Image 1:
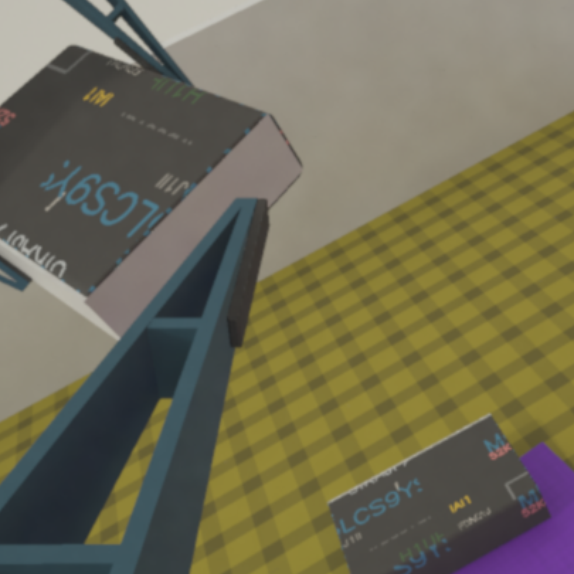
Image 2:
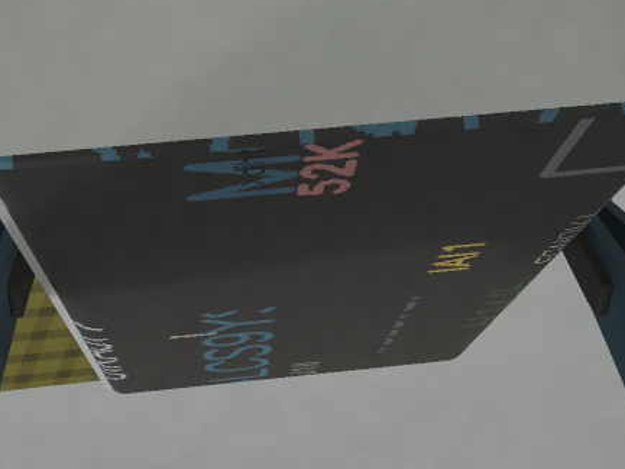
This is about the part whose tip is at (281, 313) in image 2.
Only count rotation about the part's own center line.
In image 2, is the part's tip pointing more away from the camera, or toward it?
away

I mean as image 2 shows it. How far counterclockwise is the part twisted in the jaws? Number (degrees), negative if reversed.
6
